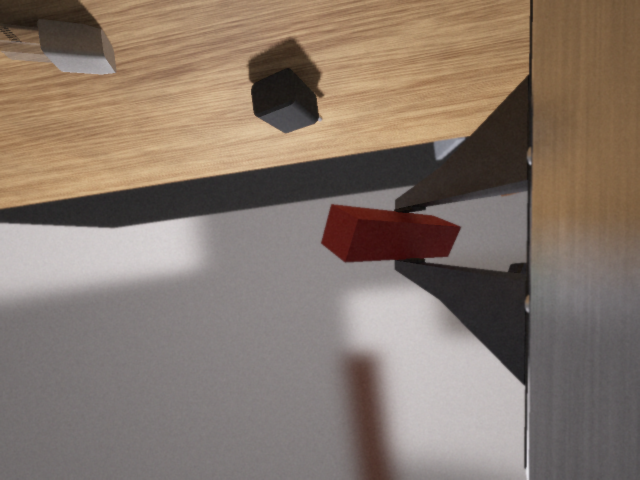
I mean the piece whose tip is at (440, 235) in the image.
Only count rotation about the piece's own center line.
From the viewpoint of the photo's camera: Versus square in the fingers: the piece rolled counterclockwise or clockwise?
clockwise
